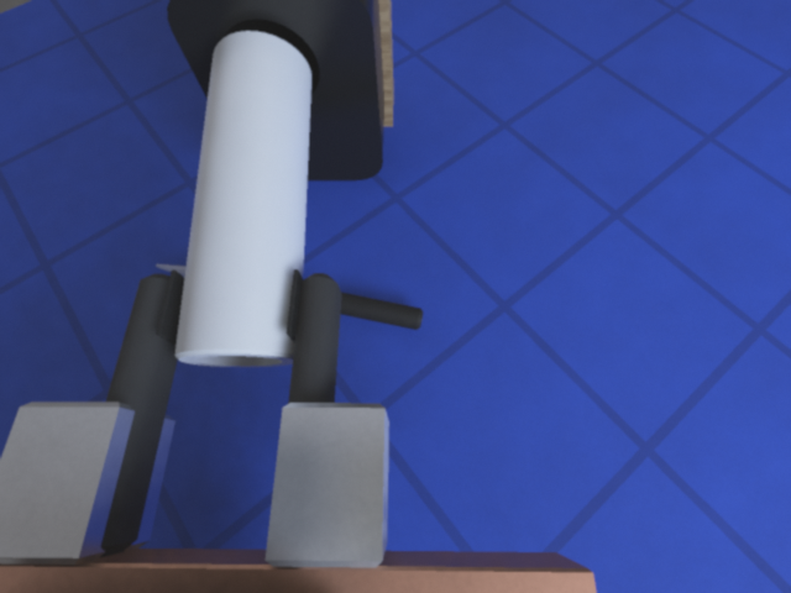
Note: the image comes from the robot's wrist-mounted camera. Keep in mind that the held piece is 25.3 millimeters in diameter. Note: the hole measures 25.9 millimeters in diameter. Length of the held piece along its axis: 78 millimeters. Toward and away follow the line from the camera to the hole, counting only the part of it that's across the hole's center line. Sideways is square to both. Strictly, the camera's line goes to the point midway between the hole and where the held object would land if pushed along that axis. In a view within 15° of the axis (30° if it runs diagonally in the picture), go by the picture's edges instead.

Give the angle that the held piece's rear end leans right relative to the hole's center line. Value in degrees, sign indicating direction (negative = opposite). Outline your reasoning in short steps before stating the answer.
Leading end at [263, 72]
50 mm back along its center line: [249, 243]
If it were straight, that would be at [232, 229]
The difference has a component of 19.5 px right
At about 4.7 px/mm, that's 19.5 / 4.7 = 4.1 mm
Its rear end leans asin(4.1 / 50) = 5° that way, so its leading end points left
Answer: 5
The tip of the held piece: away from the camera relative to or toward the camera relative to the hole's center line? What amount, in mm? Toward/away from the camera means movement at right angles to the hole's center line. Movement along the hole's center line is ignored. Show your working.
Leading end at [263, 72], hole at [271, 66]
Gap along the axis ≈ 1.9 mm
Pushed straight in, it lands at [264, 67]
Its miss has a component of 2.7 px away from the camera
Scale that way ≈ 3.07 px/mm
Offset = 2.7 / 3.07 = 0.9 mm
Answer: away, 0.9 mm
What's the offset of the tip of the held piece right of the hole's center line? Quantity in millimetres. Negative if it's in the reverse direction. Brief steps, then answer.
Leading end at [263, 72], hole at [271, 66]
Gap along the axis ≈ 1.9 mm
Pushed straight in, it lands at [264, 67]
Its miss has a component of 6.5 px left
Scale that way ≈ 4.02 px/mm
Offset = 6.5 / 4.02 = 1.6 mm
Answer: -1.6
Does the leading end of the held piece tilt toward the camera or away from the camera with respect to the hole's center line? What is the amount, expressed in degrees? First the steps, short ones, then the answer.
If it were straight, the held piece would be seen about 41° from end-on
It's seen about 48° from end-on
Its rear end leans 48 - 41 = 7° away from the camera, so its leading end points toward the camera
Answer: toward, 7 deg
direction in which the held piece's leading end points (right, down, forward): [-0.02, -0.96, 0.28]
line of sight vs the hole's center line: 40 deg
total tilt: 8 deg
